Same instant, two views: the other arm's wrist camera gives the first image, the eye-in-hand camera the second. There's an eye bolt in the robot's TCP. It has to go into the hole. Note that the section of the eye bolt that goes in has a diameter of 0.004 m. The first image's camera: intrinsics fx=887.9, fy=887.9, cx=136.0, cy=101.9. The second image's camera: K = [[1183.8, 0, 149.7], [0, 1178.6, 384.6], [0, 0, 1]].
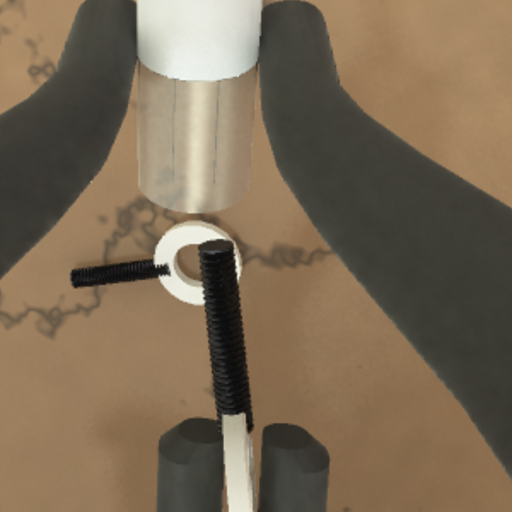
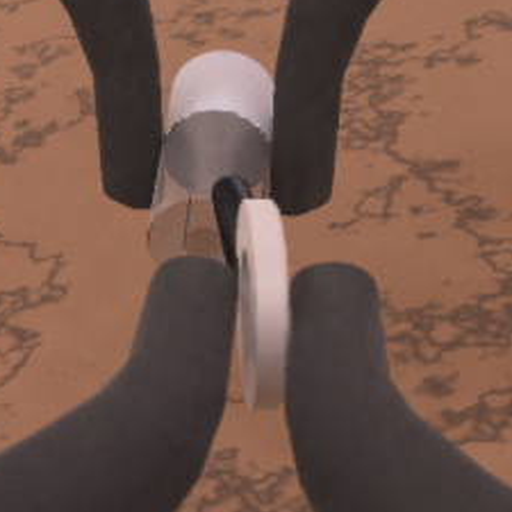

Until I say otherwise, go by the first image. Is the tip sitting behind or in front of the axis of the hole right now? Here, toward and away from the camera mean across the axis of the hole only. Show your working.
The first image: tip at (215, 244), hole at (193, 180)
The second image: tip at (230, 192), hole at (205, 245)
Let g be the gap along the axis, d the offset away from the first image's camera, and s the offset to the right in the first image
s ≈ 2.7 mm
In the first image it looks 6.6 mm out along the axis: 0.84 g - 0.55 d + 0.01 s = 6.6
In the second image it looks -5.5 mm out along the axis: 0.65 g + 0.75 d - 0.07 s = -5.5
Solving: g = 2.0 mm, d = -8.8 mm
Answer: In front
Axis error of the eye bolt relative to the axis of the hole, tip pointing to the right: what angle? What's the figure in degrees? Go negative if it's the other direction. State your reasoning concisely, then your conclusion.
Tip at (215, 244)
30 mm back along its center line: (244, 503)
If it were straight, that would be at (205, 443)
The difference has a component of 38.5 px to the right
At about 8.66 px/mm, that's 38.5 / 8.66 = 4.4 mm
Its back end leans asin(4.4 / 30) = 8° that way, so its tip points to the left
Answer: -8
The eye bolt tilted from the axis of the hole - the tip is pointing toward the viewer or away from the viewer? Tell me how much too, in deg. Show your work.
Tip at (215, 244)
30 mm back along its center line: (244, 503)
If it were straight, that would be at (205, 443)
The difference has a component of 68.0 px toward the viewer
At about 7.2 px/mm, that's 68.0 / 7.2 = 9.4 mm
Its back end leans asin(9.4 / 30) = 18° that way, so its tip points away from the viewer
Answer: Away, 18°
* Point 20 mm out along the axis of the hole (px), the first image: (188, 315)
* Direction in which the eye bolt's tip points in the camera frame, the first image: [-0.12, -0.98, -0.16]
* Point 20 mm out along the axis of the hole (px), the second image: (188, 382)
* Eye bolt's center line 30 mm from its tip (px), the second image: (265, 324)
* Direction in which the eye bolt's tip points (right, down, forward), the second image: [-0.03, -0.48, 0.88]
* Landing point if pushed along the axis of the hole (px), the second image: (231, 179)
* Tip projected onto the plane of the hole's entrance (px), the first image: (216, 228)
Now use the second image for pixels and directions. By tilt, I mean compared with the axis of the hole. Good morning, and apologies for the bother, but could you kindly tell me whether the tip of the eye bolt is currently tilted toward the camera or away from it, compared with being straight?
Away
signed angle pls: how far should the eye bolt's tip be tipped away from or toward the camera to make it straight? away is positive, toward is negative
-19°
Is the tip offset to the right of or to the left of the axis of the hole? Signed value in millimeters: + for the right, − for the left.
2.0
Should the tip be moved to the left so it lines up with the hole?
Yes
